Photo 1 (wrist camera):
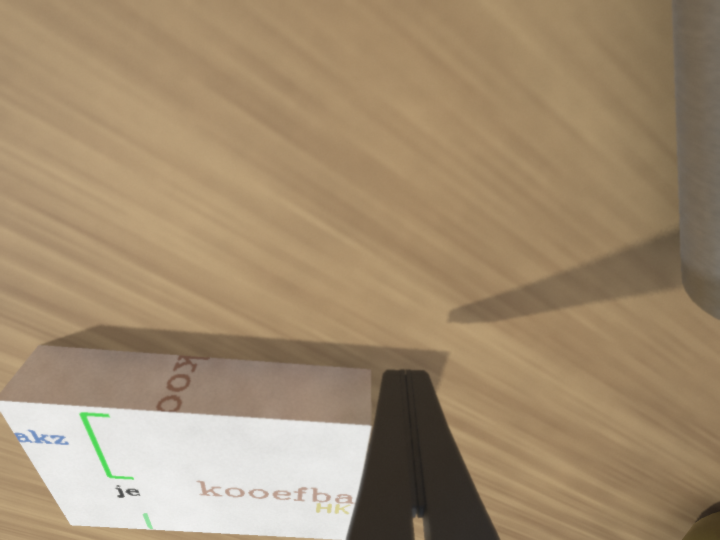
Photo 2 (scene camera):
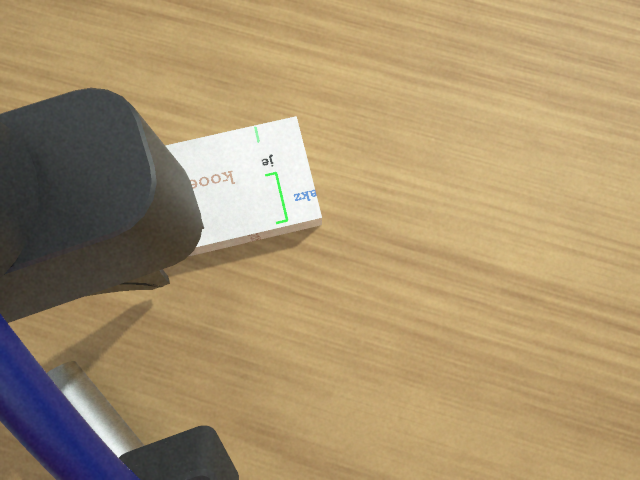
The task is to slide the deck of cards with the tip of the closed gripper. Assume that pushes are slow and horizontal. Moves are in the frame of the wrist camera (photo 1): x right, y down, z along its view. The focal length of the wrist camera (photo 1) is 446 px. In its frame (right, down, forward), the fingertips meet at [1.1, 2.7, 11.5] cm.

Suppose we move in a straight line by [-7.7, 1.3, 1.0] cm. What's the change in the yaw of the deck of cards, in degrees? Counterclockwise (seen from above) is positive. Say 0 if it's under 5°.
11

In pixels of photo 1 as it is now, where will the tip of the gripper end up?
[125, 411]

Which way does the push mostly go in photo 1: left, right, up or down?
left

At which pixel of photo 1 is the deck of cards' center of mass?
[210, 452]

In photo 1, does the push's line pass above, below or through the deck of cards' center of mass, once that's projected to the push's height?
Above it

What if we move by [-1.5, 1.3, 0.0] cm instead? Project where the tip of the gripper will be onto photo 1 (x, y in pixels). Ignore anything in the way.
[345, 427]

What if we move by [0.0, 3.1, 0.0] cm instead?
[404, 495]

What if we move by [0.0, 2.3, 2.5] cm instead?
[396, 429]

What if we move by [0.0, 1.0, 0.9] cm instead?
[401, 404]
